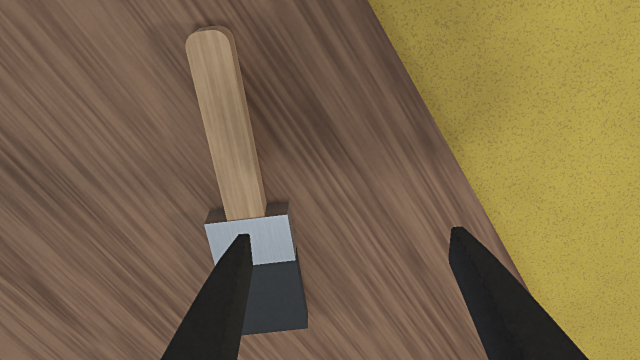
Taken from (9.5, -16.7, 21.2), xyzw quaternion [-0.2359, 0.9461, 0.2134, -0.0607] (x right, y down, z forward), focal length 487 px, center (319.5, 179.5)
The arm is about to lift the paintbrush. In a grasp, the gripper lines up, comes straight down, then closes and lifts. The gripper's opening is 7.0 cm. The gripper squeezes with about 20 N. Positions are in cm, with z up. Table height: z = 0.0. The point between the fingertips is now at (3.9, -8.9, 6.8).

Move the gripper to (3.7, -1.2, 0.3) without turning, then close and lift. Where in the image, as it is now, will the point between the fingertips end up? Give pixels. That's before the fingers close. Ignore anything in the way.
(273, 288)

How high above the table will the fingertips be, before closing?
0.3 cm

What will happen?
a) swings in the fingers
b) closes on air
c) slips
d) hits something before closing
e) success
e

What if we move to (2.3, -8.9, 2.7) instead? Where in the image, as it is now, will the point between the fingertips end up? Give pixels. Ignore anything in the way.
(376, 209)

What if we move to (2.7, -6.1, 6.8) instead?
(341, 314)

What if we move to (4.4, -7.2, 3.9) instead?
(313, 234)

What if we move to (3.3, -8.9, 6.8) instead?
(365, 253)
